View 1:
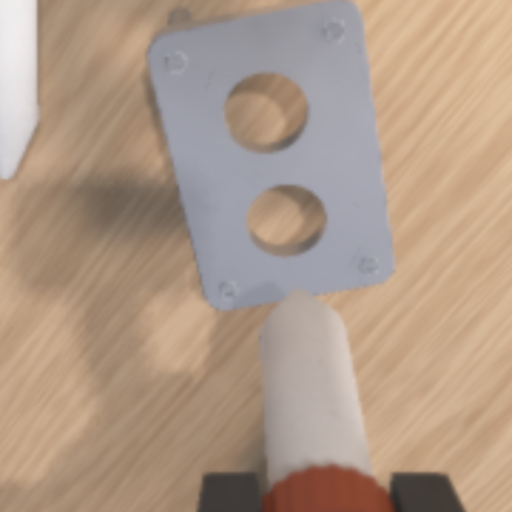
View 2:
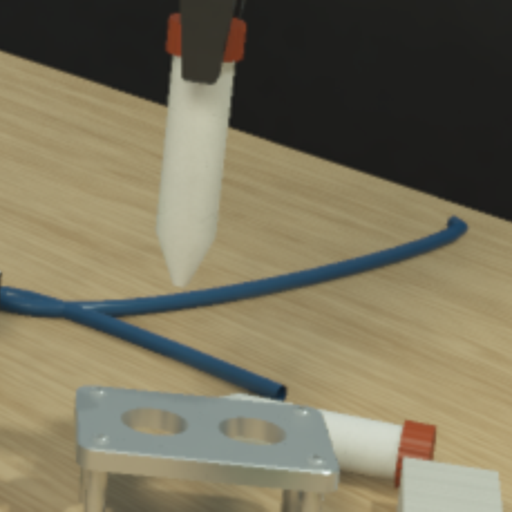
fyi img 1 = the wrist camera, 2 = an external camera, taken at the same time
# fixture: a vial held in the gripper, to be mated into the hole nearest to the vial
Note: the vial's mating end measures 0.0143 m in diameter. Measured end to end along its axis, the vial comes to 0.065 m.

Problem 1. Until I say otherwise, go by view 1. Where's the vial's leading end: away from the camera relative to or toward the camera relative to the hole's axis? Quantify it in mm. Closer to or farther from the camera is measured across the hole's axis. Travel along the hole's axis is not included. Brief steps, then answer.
View 1: leading end at [297, 297], hole at [286, 221]
View 2: leading end at [180, 284], hole at [154, 421]
Let g be the gap along the axis, d the offset away from view 1's camera, and s the offset to the right in view 1
s ≈ 0.4 mm
In view 1 it looks 13.4 mm out along the axis: 0.45 g + 0.89 d = 13.4
In view 2 it looks 32.8 mm out along the axis: 0.93 g - 0.01 d - 0.37 s = 32.8
Solving: g = 35.4 mm, d = -2.8 mm
Final answer: toward, 2.8 mm
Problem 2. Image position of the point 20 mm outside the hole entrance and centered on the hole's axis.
[292, 268]
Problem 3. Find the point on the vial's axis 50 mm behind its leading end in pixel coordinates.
[320, 482]
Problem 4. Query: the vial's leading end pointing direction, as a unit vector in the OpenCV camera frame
[0.00, -0.52, 0.85]
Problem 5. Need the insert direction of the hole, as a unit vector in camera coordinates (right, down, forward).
[0.00, -0.52, 0.85]
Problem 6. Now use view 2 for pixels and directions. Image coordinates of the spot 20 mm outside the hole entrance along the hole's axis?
[162, 343]
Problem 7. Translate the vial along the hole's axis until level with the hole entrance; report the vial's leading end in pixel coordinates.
[165, 423]
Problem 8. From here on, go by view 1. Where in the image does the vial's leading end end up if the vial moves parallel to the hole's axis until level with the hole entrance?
[286, 209]
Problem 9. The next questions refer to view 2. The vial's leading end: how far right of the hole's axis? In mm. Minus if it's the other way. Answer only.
2.7
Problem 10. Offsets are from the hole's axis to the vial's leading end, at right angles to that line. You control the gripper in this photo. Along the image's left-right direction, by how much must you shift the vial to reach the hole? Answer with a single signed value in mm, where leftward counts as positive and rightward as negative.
+2.7 mm
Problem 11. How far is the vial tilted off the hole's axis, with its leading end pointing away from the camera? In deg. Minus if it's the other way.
0
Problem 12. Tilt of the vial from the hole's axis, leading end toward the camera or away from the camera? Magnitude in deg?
0°
